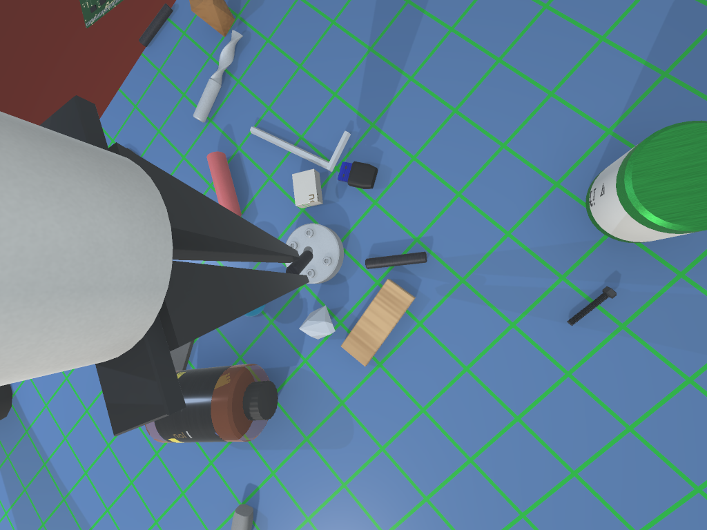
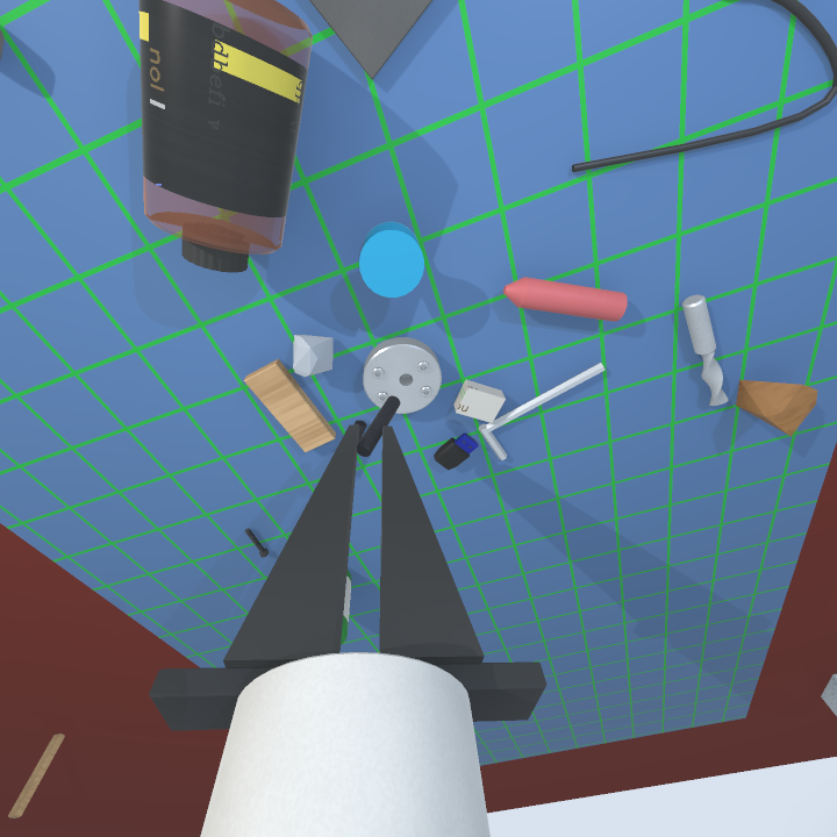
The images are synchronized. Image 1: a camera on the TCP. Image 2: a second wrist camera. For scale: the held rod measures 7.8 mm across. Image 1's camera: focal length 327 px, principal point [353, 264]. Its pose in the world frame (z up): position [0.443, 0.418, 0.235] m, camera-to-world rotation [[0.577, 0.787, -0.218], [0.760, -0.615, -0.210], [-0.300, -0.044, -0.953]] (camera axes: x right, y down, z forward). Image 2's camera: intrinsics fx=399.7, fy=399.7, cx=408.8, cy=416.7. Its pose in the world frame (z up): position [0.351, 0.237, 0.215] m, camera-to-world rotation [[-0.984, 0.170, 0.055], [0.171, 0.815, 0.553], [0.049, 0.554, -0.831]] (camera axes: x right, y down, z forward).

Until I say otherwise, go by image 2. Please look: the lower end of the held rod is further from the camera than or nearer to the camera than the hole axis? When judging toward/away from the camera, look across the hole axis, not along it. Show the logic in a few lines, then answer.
Image 2: leading end at [394, 401], hole at [406, 379]
Image 1: leading end at [307, 255], hole at [308, 251]
Let g be the gap along the axis, d the offset away from image 2's camera, and s the offset to the right in image 2
s ≈ -7.4 mm
In image 2 it looks 11.0 mm out along the axis: 0.48 g + 0.88 d + 0.03 s = 11.0
In image 1 it looks -0.4 mm out along the axis: 0.44 g - 0.68 d + 0.59 s = -0.4
Solving: g = 15.6 mm, d = 4.3 mm
So: Further

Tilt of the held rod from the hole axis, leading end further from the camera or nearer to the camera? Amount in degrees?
3° nearer

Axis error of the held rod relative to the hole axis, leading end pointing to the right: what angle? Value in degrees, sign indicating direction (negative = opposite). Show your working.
Leading end at [394, 401]
30 mm back along its center line: [373, 434]
If it were straight, that would be at [395, 433]
The difference has a component of 22.0 px to the left
At about 2.05 px/mm, that's 22.0 / 2.05 = 10.7 mm
Its rear end leans asin(10.7 / 30) = 21° that way, so its leading end points to the right
So: 21
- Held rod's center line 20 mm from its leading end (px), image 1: [301, 262]
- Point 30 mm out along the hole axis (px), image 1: [288, 247]
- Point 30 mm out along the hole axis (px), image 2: [408, 407]
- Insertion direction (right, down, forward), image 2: [-0.05, -0.55, 0.83]
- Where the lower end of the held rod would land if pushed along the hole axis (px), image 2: [393, 387]
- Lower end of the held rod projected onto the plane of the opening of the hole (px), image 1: [317, 257]

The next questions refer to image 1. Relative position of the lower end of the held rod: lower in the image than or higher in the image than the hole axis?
Lower

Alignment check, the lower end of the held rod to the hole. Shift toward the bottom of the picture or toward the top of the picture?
Up

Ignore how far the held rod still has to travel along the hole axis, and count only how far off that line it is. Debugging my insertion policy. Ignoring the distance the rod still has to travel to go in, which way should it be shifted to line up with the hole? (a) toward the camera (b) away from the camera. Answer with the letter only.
b
